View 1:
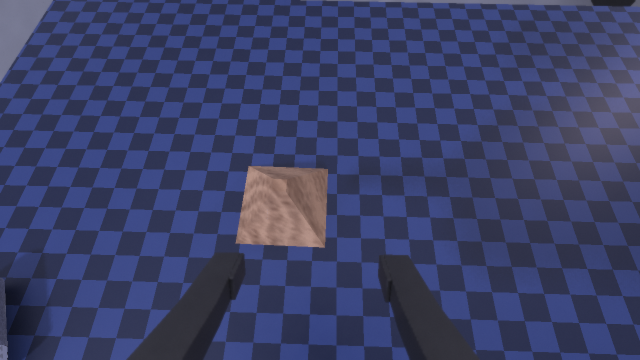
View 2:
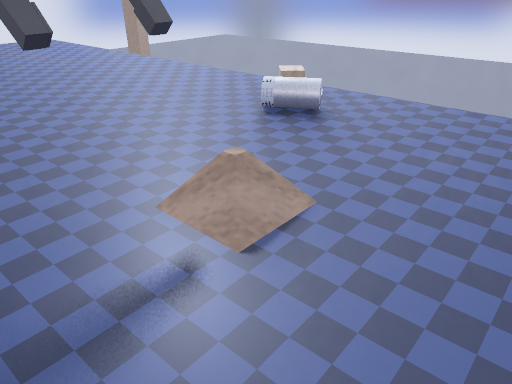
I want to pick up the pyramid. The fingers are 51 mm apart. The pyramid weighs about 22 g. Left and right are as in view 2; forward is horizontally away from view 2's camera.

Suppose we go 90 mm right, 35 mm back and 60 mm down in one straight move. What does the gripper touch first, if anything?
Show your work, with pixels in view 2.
Path of the gripper's tip: (106, 34) to (304, 183)
Height above the table: 78 mm to 19 mm
Nothing is in the way.
Answer: Nothing
